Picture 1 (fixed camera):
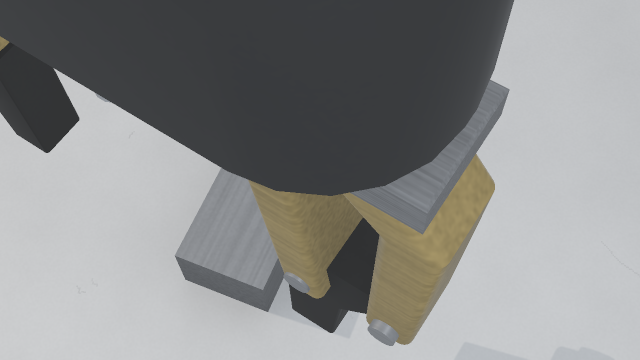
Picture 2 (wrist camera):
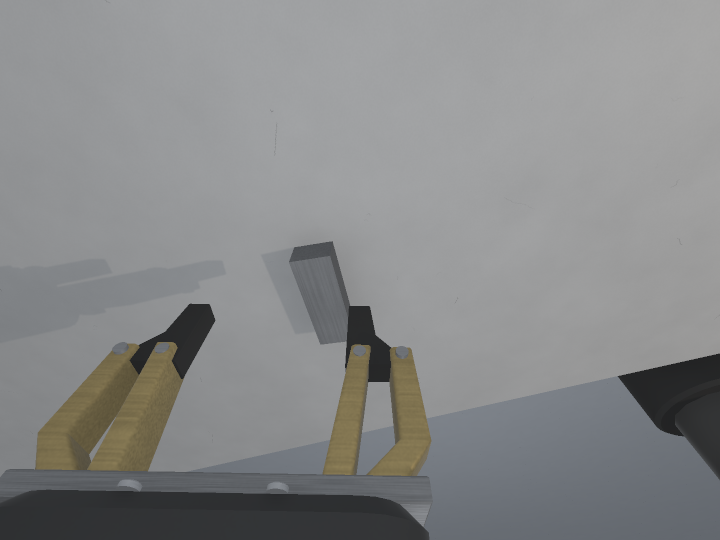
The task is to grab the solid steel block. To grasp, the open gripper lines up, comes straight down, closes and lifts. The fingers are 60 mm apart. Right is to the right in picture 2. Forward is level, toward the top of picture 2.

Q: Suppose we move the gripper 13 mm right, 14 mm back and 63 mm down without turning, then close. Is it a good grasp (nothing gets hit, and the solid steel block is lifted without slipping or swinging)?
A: Yes.

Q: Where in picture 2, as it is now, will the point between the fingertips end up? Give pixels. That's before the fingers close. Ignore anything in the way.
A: (326, 261)

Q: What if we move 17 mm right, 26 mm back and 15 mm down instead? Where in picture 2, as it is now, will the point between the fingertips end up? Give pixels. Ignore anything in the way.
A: (326, 331)

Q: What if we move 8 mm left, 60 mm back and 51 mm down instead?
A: (297, 327)

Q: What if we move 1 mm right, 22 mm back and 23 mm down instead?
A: (297, 315)

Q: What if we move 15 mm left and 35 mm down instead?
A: (267, 268)

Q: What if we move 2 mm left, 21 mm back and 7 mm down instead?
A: (286, 334)

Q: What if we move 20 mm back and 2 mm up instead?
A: (286, 348)

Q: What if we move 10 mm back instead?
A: (283, 329)

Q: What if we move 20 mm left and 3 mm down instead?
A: (238, 308)
